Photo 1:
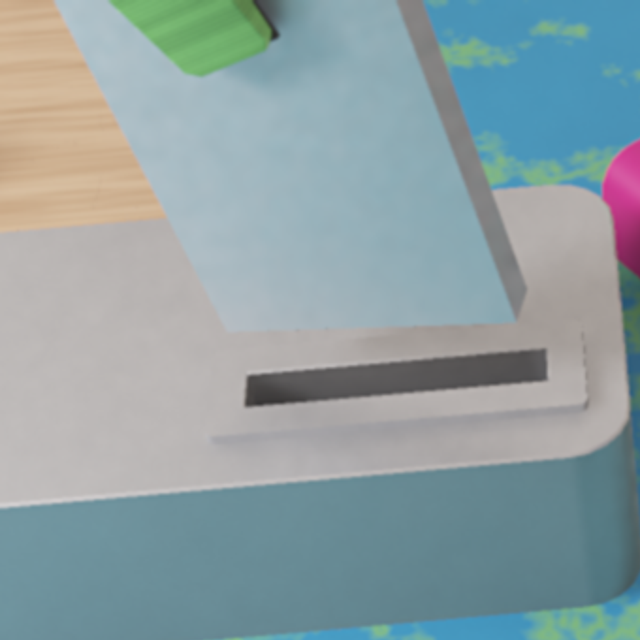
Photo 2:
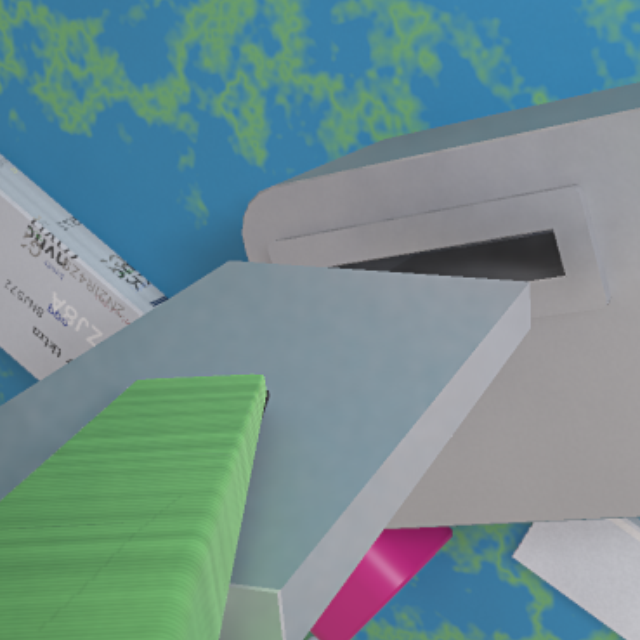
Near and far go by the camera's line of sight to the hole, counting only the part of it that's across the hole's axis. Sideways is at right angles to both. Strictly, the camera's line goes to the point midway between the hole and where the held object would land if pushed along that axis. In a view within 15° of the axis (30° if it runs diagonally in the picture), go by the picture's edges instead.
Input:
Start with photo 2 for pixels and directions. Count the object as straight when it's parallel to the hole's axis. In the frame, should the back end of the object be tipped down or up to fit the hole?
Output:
up
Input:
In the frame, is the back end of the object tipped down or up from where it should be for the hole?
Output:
down
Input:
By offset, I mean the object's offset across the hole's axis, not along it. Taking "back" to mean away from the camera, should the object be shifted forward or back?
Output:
back
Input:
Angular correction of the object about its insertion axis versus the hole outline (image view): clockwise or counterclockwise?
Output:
counterclockwise
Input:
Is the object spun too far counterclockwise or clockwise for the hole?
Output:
Clockwise
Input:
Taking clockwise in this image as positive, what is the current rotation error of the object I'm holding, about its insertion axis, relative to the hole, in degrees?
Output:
+15°
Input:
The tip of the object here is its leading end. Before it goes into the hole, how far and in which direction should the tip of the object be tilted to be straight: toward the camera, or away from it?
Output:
9° toward the camera
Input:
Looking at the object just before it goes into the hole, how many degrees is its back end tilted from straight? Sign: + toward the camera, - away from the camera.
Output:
+9°
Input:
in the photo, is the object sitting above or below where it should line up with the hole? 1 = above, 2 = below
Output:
1
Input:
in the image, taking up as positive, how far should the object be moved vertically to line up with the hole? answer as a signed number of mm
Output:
-1.5 mm
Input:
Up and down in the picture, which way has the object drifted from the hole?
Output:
Up
